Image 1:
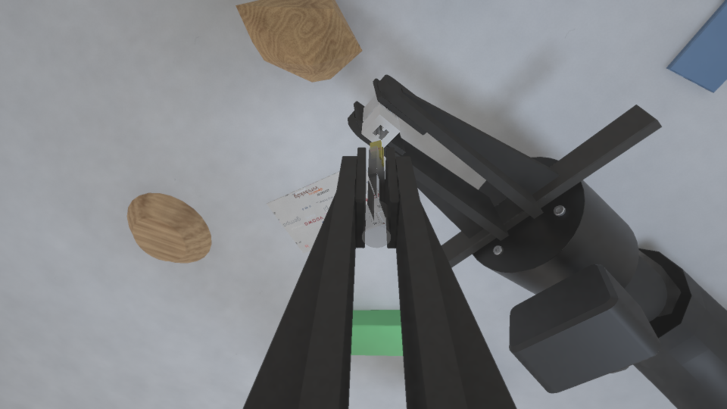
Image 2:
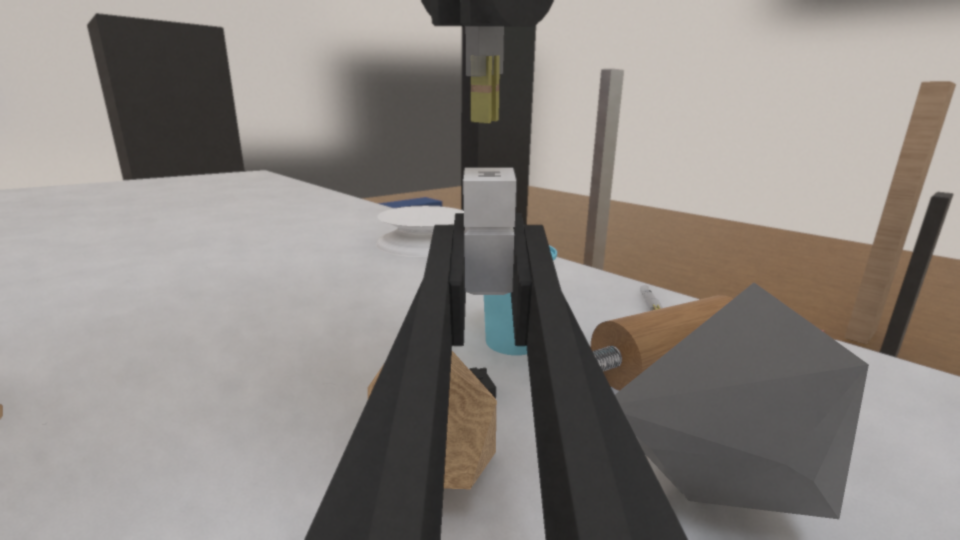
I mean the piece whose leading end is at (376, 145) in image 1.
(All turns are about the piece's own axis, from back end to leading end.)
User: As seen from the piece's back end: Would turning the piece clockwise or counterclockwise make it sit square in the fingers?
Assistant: clockwise
